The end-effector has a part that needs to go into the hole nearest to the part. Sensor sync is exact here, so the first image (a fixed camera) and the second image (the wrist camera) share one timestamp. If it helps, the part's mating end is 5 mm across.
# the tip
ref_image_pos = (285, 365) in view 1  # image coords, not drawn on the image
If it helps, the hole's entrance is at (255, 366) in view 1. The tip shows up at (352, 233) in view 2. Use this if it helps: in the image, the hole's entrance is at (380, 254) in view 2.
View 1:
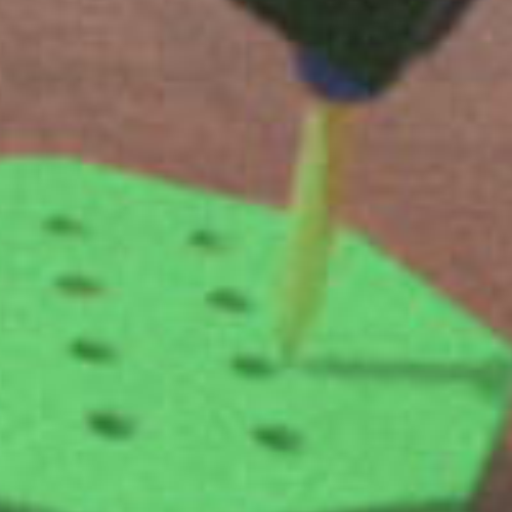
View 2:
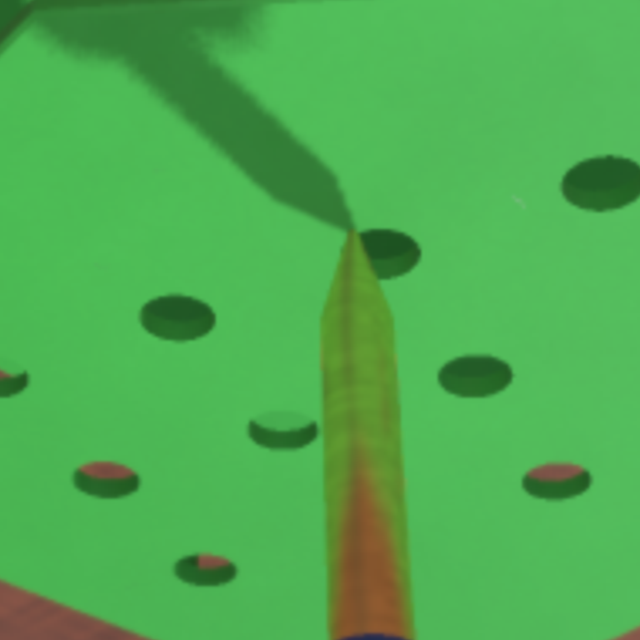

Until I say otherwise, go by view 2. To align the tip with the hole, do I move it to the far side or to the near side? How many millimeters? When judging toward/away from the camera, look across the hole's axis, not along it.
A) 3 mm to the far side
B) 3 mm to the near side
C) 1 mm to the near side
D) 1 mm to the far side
A
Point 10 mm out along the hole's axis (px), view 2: (386, 374)
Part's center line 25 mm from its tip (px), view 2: (368, 570)
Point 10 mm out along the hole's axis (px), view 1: (272, 279)
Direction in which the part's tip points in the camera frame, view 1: [-0.13, 0.89, 0.44]
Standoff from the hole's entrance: 0 mm
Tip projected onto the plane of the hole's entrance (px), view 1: (284, 367)
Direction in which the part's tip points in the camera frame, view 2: [0.02, -0.65, 0.76]
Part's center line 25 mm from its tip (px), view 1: (328, 142)
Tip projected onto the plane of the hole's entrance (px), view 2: (352, 231)
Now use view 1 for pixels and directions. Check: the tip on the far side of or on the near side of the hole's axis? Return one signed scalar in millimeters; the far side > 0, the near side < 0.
+1
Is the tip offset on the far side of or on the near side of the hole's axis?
Far side
